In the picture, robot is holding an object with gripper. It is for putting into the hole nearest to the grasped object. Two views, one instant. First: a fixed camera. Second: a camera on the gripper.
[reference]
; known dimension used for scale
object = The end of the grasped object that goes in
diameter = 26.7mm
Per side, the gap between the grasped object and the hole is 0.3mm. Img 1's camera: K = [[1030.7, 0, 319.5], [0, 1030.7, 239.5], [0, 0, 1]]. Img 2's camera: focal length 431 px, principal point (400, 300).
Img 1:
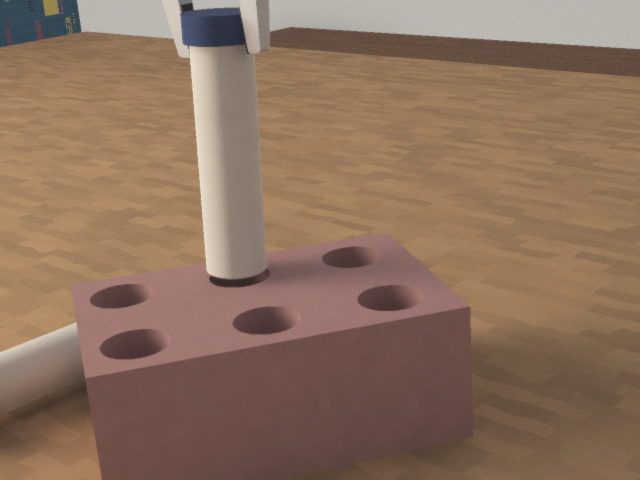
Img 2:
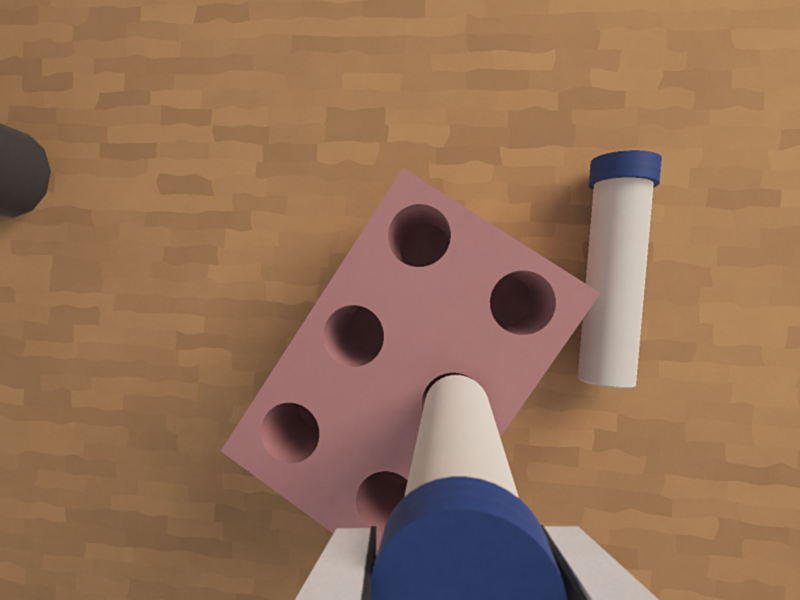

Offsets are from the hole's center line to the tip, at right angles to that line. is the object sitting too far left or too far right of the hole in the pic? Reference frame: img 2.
too far right
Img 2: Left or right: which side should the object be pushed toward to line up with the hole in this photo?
left
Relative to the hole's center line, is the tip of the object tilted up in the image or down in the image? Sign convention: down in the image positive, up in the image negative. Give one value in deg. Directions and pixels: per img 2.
-2.1
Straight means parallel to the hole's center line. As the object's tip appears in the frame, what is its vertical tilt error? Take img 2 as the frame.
Tip tilted up
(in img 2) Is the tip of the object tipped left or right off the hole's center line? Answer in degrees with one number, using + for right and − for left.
0.6
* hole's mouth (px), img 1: (239, 275)
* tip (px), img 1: (237, 269)
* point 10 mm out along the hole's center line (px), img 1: (237, 254)
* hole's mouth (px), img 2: (453, 404)
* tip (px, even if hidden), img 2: (456, 406)
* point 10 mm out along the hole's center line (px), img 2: (453, 410)
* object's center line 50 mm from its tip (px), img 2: (458, 453)
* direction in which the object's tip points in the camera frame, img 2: [0.12, -0.04, 0.99]
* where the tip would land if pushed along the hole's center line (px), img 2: (456, 404)
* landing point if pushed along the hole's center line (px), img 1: (237, 275)
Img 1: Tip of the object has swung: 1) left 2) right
1
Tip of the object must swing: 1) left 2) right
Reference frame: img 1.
2
